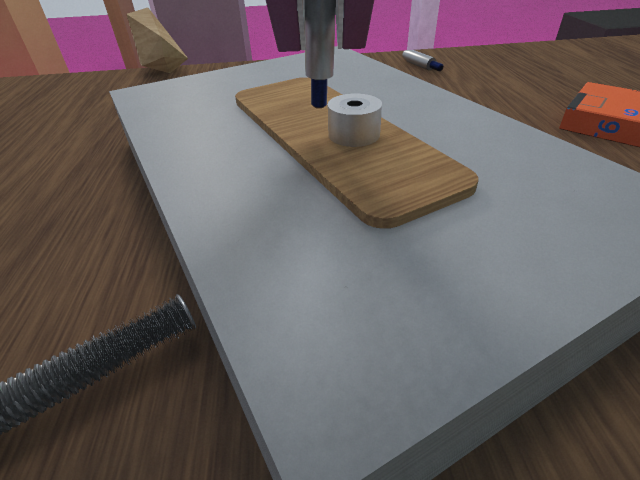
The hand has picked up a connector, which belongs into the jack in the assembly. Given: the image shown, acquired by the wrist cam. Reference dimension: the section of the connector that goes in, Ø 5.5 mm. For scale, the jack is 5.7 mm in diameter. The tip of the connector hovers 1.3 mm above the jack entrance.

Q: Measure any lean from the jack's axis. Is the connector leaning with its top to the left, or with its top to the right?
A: Top to the right

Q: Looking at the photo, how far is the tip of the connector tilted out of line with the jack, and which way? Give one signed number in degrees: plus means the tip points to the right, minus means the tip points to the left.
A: -3°

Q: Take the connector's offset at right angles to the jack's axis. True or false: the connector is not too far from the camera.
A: True

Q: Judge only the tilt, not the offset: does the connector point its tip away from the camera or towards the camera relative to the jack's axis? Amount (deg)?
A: Away, 2°

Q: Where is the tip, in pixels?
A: (319, 106)

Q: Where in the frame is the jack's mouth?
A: (354, 103)

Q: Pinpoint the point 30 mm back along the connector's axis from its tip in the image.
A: (320, 9)

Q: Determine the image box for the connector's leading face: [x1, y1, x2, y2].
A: [313, 103, 324, 108]

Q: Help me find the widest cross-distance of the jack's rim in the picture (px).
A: 16 px

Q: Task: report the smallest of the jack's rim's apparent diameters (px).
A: 6 px

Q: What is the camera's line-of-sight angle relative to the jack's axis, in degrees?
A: 68°

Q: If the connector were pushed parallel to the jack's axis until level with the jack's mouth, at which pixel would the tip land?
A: (319, 109)
